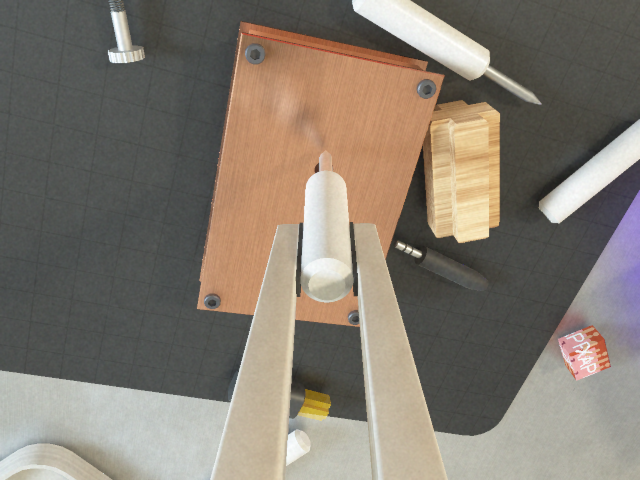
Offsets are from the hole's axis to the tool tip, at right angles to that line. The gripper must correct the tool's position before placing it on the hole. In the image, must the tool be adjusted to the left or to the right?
To the left
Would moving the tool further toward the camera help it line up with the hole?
No
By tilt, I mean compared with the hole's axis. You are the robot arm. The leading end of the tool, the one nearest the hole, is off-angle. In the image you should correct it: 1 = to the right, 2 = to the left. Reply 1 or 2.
2
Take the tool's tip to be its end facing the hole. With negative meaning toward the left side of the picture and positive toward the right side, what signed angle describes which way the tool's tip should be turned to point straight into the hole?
-7.2°
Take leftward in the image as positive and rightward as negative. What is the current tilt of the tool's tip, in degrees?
-7.2°
